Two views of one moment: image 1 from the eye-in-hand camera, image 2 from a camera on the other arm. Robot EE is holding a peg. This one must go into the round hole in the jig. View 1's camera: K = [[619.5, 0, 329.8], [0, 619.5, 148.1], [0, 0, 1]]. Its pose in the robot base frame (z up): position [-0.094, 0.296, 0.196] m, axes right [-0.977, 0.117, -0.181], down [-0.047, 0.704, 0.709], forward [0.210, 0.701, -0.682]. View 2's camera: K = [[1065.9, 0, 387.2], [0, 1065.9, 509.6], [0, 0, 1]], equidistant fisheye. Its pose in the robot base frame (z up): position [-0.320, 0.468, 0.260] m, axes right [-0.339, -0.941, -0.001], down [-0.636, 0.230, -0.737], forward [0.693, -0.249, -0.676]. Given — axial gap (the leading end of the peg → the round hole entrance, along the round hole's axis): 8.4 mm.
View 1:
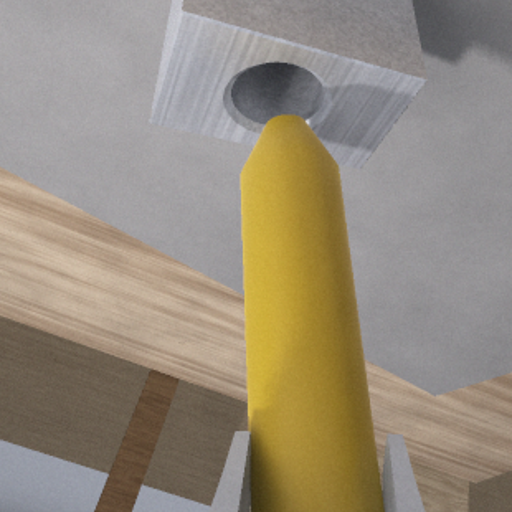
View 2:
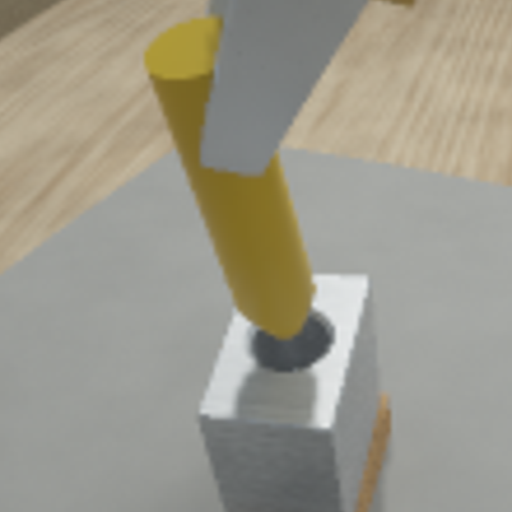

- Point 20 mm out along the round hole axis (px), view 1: (277, 160)
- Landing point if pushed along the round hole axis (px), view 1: (286, 102)
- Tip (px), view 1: (286, 126)
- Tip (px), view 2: (285, 324)
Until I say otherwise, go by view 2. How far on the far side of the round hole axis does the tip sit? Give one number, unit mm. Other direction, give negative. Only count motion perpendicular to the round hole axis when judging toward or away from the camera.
-2
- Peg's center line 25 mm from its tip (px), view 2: (268, 271)
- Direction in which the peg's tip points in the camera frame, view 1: [-0.11, -0.84, 0.53]
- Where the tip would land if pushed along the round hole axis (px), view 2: (288, 343)
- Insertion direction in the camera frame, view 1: [-0.04, -0.78, 0.62]
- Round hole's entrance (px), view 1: (278, 101)
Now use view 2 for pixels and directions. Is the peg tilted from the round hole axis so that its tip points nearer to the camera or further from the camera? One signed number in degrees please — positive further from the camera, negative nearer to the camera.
4
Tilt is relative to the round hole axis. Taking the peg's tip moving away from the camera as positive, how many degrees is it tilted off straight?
4°
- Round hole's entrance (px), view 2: (289, 338)
